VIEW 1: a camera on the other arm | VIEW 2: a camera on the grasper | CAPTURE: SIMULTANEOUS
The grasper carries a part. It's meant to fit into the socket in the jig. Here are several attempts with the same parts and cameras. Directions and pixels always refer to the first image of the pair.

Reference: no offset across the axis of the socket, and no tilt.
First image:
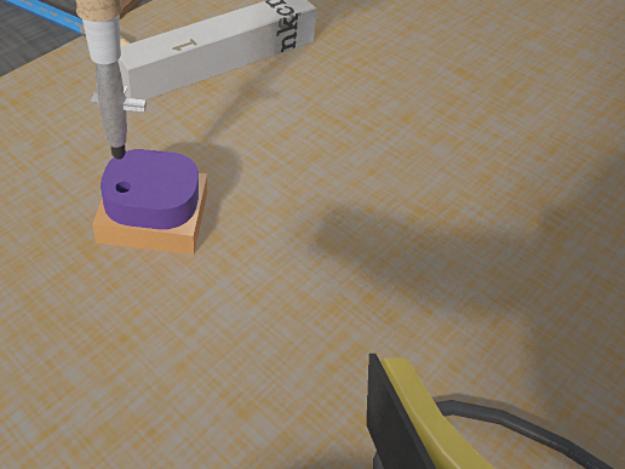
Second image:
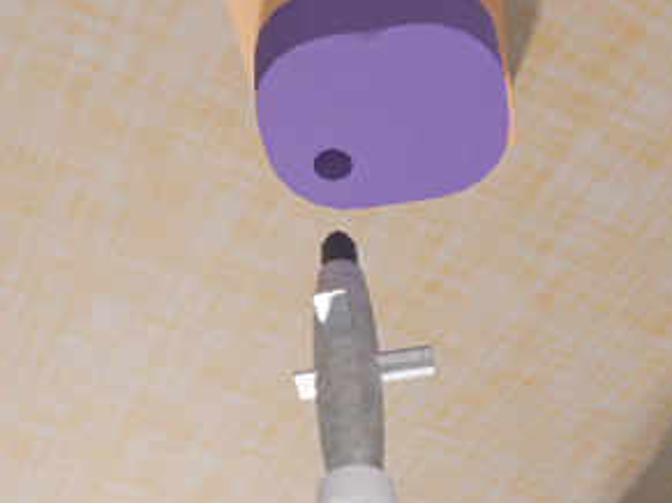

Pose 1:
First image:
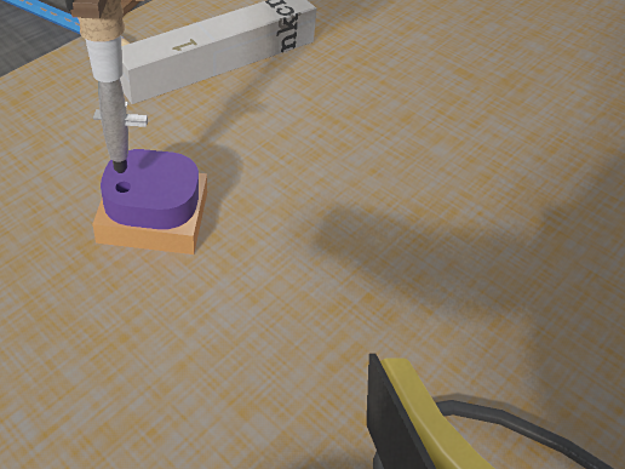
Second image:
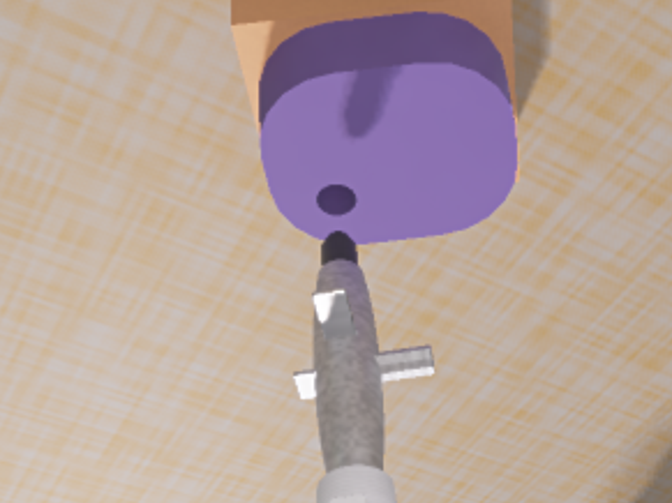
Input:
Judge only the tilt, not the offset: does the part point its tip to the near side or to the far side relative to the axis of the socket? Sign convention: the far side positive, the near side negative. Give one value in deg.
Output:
0

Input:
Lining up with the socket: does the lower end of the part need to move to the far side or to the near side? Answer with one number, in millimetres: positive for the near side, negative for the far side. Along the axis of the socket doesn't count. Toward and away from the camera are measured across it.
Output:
0.3
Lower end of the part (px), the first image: (120, 170)
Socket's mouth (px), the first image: (123, 187)
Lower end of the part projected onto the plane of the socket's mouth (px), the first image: (123, 186)

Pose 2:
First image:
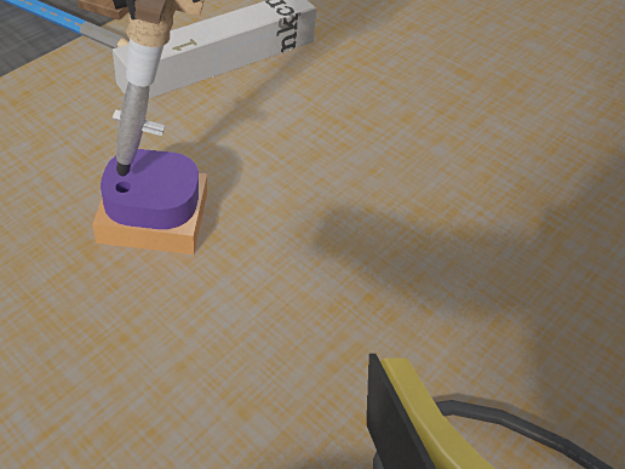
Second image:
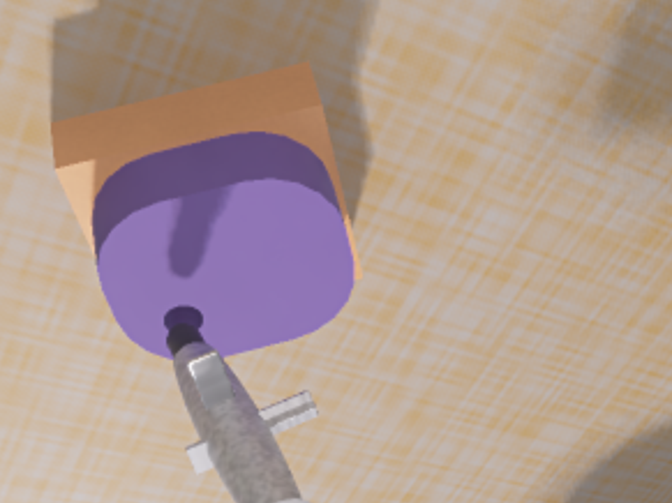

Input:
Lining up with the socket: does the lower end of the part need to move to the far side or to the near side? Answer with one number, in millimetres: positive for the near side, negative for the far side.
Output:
2.2
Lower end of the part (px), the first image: (122, 173)
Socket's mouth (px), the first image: (123, 187)
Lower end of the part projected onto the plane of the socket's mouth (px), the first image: (123, 182)

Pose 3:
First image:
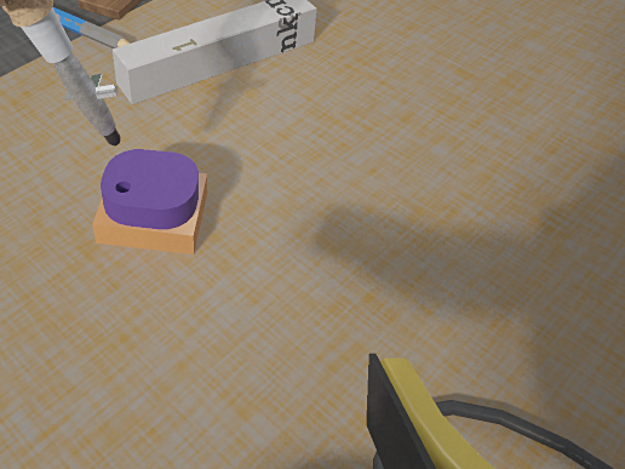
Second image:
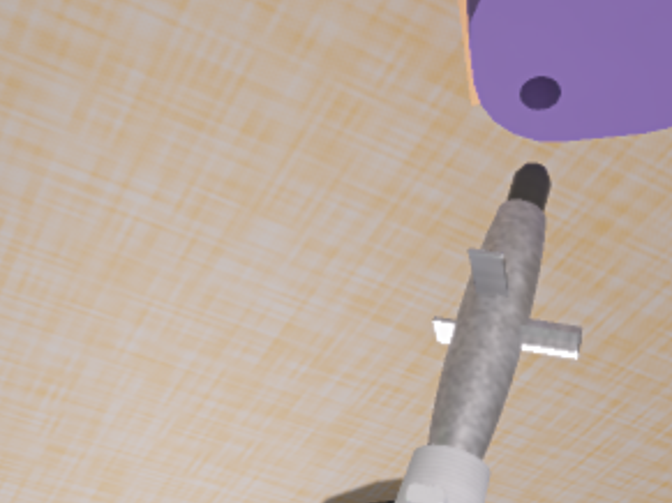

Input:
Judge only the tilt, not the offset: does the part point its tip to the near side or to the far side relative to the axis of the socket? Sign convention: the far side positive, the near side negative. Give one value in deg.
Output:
1

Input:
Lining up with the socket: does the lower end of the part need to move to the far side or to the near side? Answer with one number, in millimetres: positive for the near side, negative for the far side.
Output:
3.8
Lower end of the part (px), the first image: (116, 142)
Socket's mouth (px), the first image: (123, 187)
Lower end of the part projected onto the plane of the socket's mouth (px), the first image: (120, 179)
